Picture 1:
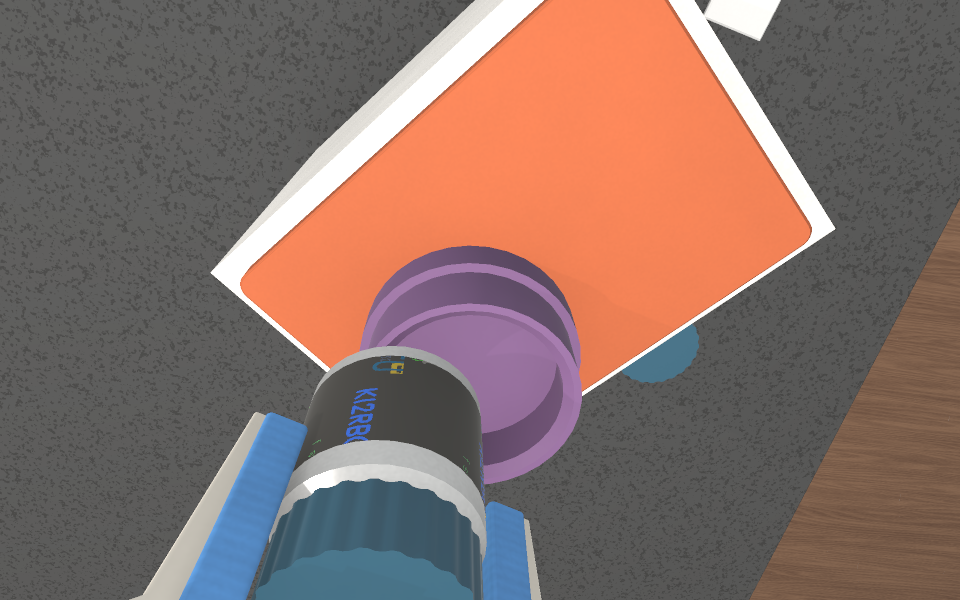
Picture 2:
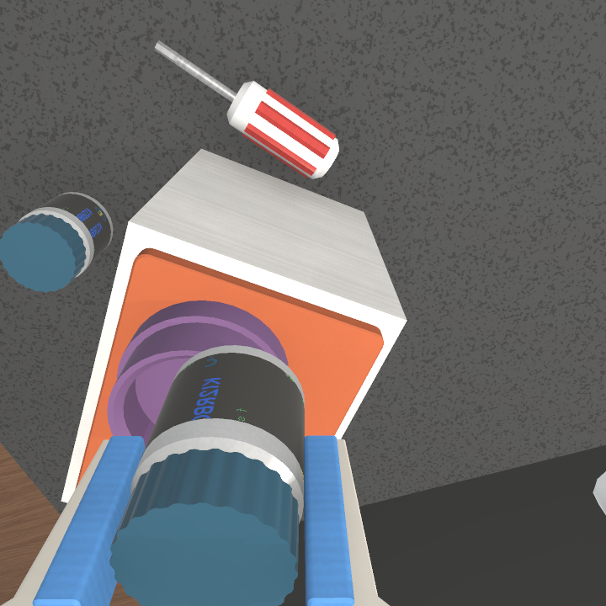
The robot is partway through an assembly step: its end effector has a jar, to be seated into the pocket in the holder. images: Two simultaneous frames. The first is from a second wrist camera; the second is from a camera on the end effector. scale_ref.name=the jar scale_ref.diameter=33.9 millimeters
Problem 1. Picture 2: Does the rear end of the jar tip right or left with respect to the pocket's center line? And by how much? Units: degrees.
Left, 0.9°
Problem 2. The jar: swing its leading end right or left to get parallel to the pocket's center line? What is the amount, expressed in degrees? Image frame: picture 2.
Left, 0.9°
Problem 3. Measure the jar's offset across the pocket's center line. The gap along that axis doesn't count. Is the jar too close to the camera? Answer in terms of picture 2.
Yes.
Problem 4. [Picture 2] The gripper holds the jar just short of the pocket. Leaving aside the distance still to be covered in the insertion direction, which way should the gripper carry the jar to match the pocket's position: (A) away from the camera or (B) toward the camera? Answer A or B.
A
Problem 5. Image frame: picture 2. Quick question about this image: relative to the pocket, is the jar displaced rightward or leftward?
It's displaced rightward.
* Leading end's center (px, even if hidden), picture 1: (397, 410)
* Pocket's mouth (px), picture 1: (470, 401)
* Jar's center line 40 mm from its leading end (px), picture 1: (374, 580)
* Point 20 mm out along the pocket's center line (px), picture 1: (471, 471)
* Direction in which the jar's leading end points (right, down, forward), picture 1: [-0.03, -0.47, 0.88]
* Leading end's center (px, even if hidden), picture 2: (238, 397)
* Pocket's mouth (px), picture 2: (194, 423)
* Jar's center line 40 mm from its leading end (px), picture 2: (211, 530)
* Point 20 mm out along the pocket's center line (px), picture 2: (177, 480)
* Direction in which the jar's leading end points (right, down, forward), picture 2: [0.01, -0.46, 0.89]
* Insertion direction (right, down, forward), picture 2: [0.00, -0.46, 0.89]
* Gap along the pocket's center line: 0.4 mm
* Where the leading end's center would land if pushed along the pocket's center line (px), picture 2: (238, 396)
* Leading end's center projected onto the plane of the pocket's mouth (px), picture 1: (397, 409)
